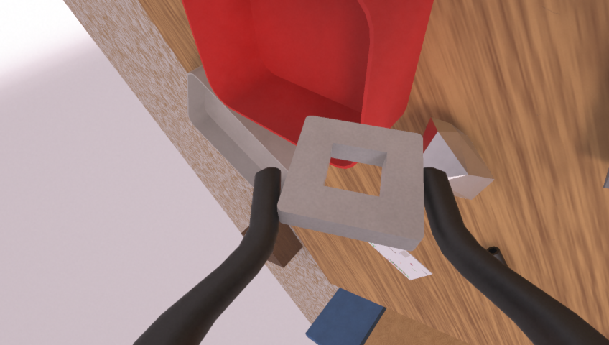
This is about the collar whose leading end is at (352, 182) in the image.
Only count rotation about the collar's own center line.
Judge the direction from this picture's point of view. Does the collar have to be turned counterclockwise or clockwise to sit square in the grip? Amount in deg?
counterclockwise, 13 degrees
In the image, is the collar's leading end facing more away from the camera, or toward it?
away
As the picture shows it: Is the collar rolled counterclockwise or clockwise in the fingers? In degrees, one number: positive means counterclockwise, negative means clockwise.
-13
